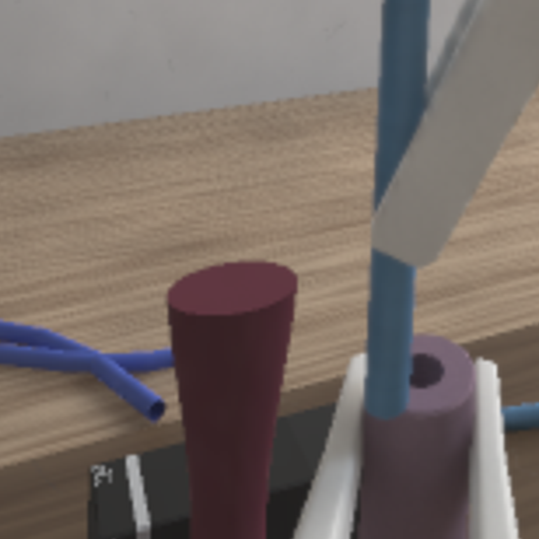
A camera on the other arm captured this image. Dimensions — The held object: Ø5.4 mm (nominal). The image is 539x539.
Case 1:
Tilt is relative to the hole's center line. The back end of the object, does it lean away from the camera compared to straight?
No
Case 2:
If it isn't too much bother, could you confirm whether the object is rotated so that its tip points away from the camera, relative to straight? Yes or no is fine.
Yes
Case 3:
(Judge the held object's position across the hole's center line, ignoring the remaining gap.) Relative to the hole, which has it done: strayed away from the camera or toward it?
toward
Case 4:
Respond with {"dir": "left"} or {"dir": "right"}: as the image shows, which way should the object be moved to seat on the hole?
{"dir": "right"}
